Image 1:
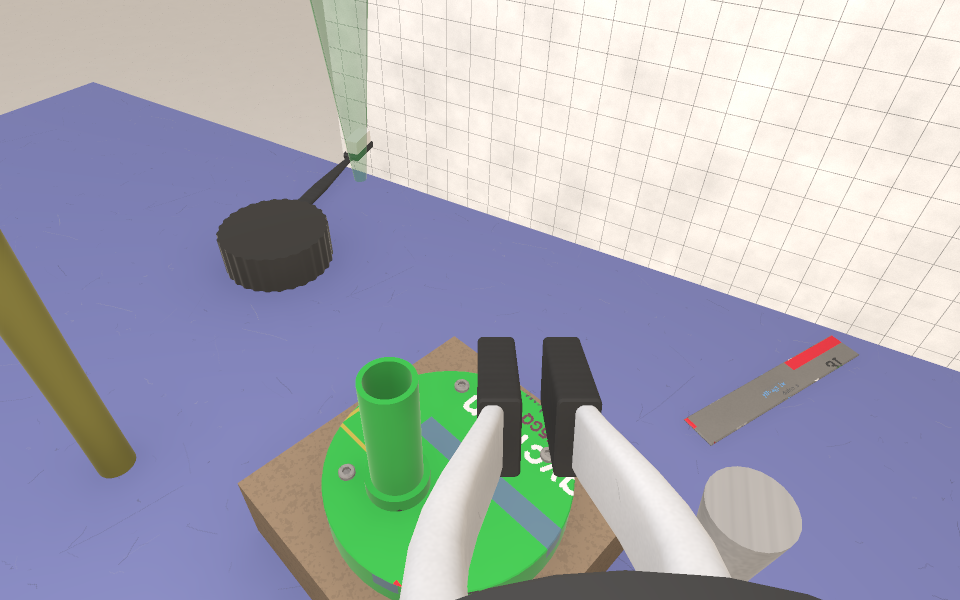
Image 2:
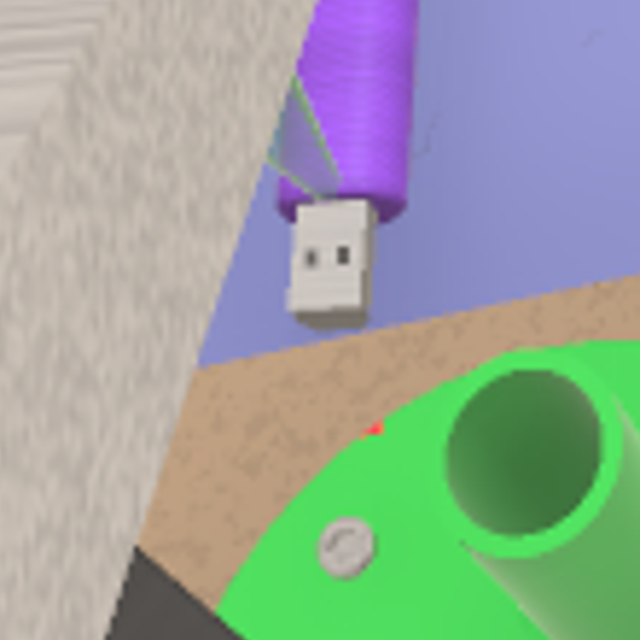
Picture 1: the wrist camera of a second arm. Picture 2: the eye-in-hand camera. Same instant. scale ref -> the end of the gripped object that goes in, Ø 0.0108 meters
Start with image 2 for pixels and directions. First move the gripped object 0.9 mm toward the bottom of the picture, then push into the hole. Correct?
Yes. It's already straight, so go ahead.
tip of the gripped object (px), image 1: (360, 179)
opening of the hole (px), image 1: (386, 379)
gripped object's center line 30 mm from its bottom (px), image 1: (340, 8)
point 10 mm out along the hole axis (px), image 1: (384, 352)
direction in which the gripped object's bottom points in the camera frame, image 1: [-0.03, 0.74, 0.67]
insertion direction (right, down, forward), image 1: [-0.03, 0.75, 0.66]
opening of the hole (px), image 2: (523, 451)
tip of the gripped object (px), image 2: (324, 183)
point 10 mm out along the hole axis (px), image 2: (495, 414)
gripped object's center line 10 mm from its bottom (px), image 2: (279, 125)
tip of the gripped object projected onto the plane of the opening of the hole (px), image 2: (523, 439)
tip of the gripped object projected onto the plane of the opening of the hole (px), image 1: (383, 381)
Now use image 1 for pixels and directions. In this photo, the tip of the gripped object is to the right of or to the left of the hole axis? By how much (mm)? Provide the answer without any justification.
left, 0.8 mm
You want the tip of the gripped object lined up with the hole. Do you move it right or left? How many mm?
right, 0.8 mm
